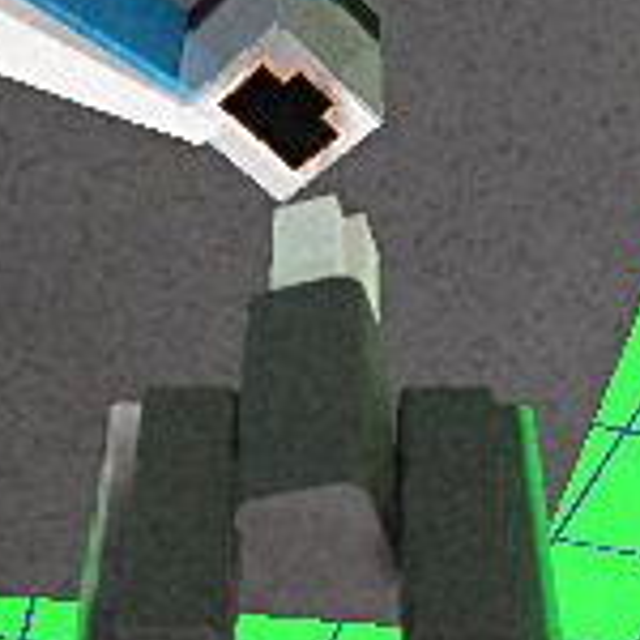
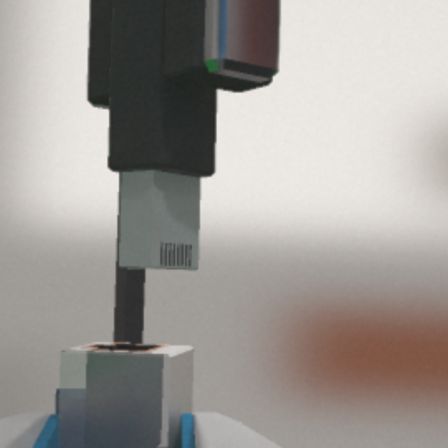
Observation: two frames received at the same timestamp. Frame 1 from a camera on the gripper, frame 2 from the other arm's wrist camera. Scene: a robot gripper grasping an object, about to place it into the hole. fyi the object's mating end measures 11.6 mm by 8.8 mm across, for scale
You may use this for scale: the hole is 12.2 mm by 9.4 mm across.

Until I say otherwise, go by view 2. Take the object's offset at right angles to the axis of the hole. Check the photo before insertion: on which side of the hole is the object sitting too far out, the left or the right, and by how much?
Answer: The right, 4.1 mm

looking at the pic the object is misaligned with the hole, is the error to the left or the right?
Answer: to the right

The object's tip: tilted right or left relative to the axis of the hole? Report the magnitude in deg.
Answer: 0°

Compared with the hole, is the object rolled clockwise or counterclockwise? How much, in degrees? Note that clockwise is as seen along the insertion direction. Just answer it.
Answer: 27° clockwise

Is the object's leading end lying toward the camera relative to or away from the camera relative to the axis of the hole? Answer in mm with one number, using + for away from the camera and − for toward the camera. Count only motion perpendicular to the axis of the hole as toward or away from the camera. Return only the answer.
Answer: 7.9

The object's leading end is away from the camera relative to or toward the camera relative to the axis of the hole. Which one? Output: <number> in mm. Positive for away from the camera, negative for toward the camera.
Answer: 7.9
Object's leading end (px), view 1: (320, 242)
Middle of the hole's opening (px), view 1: (279, 119)
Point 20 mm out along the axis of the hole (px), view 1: (274, 232)
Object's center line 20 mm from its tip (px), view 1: (319, 369)
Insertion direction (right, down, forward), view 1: [0.01, -0.73, 0.68]
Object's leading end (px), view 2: (159, 269)
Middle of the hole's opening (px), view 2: (130, 347)
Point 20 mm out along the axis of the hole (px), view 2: (134, 212)
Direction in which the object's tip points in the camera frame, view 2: [-0.03, 1.00, -0.01]
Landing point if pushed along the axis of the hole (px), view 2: (157, 344)
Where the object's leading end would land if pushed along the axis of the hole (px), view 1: (321, 178)
